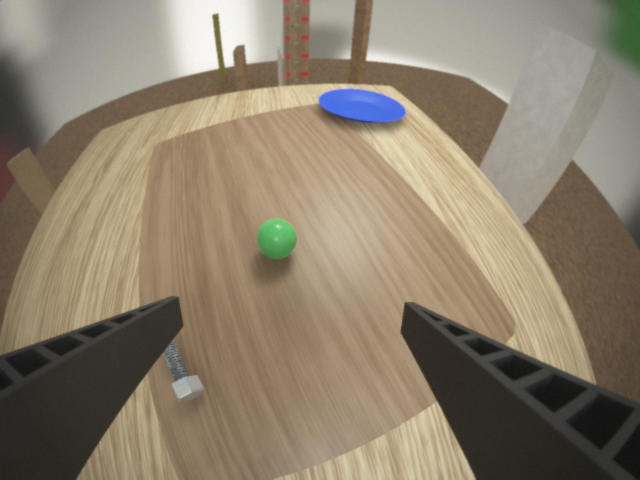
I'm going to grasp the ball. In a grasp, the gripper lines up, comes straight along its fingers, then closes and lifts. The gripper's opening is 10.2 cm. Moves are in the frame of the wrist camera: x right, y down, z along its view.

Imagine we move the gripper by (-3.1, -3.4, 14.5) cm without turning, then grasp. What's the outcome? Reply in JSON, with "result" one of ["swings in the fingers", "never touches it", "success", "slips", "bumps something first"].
{"result": "success"}

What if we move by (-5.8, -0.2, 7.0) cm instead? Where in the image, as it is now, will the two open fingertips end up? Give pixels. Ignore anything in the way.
(166, 279) and (290, 285)

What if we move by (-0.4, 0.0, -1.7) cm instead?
(153, 320) and (405, 331)
